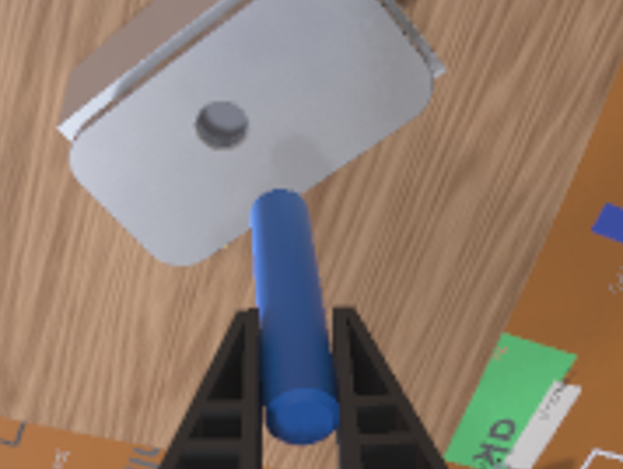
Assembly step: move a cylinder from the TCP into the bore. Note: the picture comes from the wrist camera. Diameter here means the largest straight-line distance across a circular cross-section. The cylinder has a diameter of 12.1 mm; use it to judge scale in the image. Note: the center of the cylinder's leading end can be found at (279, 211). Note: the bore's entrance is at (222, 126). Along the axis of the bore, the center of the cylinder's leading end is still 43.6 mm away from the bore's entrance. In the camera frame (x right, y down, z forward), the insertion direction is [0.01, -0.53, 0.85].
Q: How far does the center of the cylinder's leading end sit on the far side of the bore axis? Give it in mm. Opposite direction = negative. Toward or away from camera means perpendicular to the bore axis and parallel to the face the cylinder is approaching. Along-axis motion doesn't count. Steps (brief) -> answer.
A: Leading end at (279, 211), bore at (222, 126)
Gap along the axis ≈ 43.6 mm
Pushed straight in, it lands at (277, 120)
Its miss has a component of 7.5 px nearer to the camera
Scale that way ≈ 3.67 px/mm
Offset = 7.5 / 3.67 = 2.0 mm
Answer: -2.0
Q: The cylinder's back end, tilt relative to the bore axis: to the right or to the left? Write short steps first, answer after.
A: Leading end at (279, 211)
50 mm back along its center line: (296, 361)
If it were straight, that would be at (281, 363)
The difference has a component of 15.0 px to the right
At about 5.97 px/mm, that's 15.0 / 5.97 = 2.5 mm
Its back end leans asin(2.5 / 50) = 3° that way, so its leading end points to the left
Answer: right
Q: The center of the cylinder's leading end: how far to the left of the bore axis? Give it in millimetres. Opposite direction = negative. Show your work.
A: Leading end at (279, 211), bore at (222, 126)
Gap along the axis ≈ 43.6 mm
Pushed straight in, it lands at (277, 120)
Its miss has a component of 54.7 px to the right
Scale that way ≈ 4.08 px/mm
Offset = 54.7 / 4.08 = 13.4 mm
Answer: -13.4
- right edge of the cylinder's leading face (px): (301, 211)
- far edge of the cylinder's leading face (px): (278, 230)
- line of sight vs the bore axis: 26°
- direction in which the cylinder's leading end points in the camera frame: [-0.04, -0.53, 0.85]
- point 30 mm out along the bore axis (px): (217, 185)
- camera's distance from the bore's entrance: 25.4 cm
